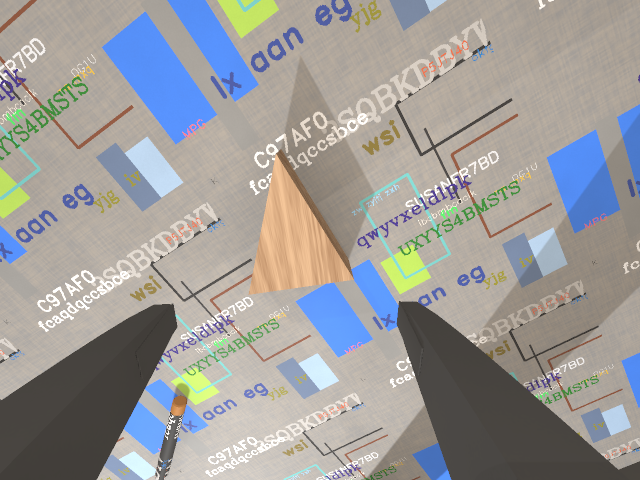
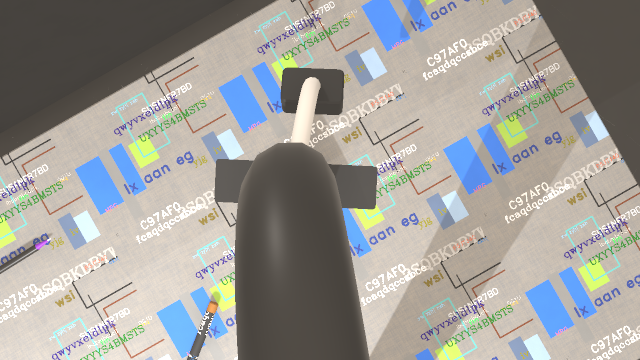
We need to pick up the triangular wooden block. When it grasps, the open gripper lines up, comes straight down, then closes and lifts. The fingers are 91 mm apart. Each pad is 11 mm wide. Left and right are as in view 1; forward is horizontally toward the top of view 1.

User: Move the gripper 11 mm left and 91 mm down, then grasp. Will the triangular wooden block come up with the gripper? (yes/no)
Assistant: yes

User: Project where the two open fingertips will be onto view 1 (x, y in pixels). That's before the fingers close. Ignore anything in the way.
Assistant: (211, 239) and (347, 238)

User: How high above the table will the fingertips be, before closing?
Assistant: 18 mm
